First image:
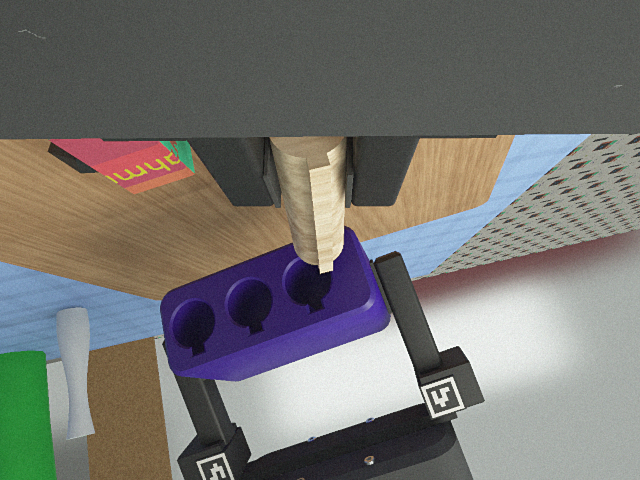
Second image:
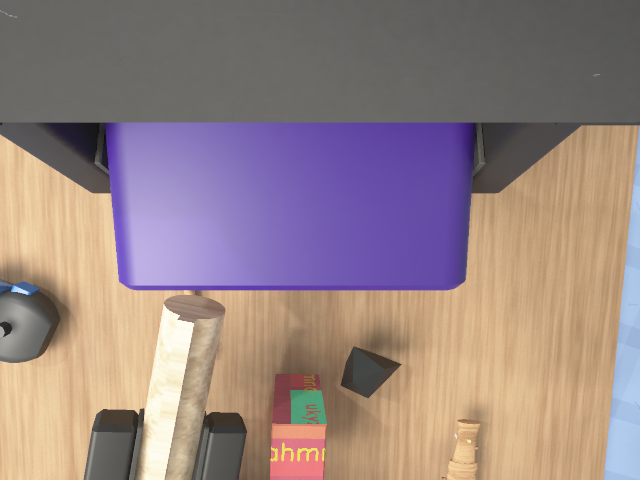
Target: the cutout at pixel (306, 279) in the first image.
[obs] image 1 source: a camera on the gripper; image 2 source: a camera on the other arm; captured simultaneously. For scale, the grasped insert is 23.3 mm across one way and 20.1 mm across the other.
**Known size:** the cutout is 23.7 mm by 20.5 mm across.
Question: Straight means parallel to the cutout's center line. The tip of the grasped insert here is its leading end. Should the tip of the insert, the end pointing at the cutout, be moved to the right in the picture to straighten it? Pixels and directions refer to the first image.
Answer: Yes
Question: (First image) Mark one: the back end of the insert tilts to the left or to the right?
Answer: right
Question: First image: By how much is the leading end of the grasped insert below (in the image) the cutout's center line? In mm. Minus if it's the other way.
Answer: -11.6
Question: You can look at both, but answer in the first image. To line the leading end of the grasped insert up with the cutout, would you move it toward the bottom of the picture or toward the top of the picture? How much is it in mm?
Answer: 11.6 mm down
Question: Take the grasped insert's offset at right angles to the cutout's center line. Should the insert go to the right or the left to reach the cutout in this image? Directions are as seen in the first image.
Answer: The left
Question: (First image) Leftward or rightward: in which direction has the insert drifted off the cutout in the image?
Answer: Rightward
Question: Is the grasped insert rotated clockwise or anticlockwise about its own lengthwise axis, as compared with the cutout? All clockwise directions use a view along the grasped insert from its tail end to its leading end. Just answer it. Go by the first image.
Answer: Clockwise
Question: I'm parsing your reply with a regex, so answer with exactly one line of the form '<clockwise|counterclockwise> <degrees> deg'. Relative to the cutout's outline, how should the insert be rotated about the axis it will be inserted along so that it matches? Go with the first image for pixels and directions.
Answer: counterclockwise 2 deg
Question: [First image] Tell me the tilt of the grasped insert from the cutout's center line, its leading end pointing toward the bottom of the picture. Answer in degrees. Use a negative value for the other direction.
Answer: 4
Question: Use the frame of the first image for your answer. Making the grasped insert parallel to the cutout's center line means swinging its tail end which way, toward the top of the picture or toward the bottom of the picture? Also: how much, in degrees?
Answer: 4° down
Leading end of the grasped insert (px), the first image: (318,241)
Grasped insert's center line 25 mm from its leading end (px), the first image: (315,213)
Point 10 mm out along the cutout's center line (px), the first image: (300,273)
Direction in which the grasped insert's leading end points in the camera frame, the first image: [0.04, 0.40, 0.91]
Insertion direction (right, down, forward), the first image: [0.25, 0.33, 0.91]
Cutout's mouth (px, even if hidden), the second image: (223,272)
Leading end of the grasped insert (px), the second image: (195,306)
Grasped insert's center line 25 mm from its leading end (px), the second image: (182,373)
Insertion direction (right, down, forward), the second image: [0.00, -0.98, -0.19]
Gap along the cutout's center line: 14.1 mm
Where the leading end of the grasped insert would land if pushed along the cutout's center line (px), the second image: (193,265)
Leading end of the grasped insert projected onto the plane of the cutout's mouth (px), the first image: (326,252)
